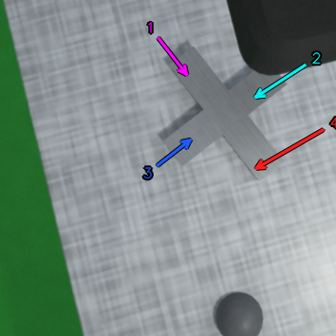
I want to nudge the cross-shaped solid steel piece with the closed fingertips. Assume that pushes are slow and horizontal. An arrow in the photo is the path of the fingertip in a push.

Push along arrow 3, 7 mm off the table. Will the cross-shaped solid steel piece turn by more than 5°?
No
